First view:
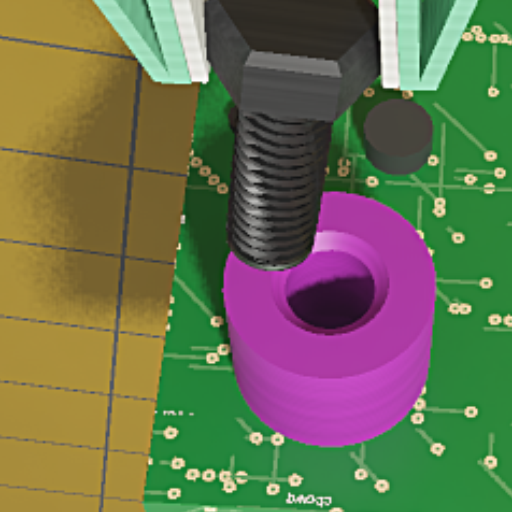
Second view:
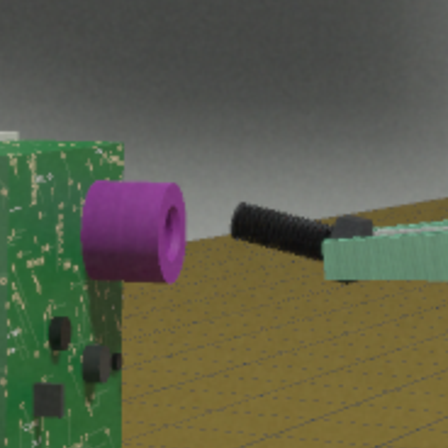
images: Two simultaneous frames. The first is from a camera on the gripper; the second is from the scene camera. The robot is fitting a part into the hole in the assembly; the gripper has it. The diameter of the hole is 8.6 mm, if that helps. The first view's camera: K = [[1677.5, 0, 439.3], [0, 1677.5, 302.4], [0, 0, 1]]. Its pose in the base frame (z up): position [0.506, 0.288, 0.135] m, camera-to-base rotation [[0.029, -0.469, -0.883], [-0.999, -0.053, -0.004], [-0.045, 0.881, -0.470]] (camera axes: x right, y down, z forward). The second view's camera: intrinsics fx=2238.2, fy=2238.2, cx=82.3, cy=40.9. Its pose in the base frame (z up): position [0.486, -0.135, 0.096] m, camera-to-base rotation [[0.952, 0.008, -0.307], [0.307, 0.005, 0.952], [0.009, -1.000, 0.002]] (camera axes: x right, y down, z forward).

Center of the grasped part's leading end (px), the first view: [270, 239]
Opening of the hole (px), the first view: [329, 282]
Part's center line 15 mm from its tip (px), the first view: [285, 118]
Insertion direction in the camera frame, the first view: [-0.05, 0.47, 0.88]
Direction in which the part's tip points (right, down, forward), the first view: [-0.16, 0.63, 0.76]
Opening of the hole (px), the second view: [172, 233]
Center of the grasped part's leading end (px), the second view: [237, 220]
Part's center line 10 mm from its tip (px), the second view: [283, 232]
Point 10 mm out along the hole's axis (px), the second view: [220, 234]
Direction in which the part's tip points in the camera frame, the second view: [-0.89, -0.21, 0.41]
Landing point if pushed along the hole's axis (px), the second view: [179, 218]
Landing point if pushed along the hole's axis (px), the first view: [275, 304]
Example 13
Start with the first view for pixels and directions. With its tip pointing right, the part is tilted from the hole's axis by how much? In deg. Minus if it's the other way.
-7
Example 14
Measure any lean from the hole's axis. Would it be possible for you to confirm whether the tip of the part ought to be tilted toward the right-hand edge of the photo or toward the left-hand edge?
It ought to be tilted toward the right-hand edge.
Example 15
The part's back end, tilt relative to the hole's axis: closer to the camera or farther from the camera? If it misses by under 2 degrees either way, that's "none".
Farther
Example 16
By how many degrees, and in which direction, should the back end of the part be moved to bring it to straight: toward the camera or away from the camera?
11°, toward the camera
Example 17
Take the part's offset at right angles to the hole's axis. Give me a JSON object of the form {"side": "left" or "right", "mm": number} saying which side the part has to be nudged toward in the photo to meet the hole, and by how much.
{"side": "right", "mm": 5.2}
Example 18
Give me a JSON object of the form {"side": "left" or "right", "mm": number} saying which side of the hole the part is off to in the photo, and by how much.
{"side": "left", "mm": 5.2}
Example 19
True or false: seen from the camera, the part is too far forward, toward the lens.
True
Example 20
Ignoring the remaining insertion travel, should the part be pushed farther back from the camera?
Yes.
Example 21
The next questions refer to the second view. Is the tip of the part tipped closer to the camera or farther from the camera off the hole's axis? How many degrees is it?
5 degrees farther
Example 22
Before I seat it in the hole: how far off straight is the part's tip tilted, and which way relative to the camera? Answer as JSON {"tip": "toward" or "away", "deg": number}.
{"tip": "away", "deg": 5}
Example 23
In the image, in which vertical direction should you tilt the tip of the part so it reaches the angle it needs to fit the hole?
Down
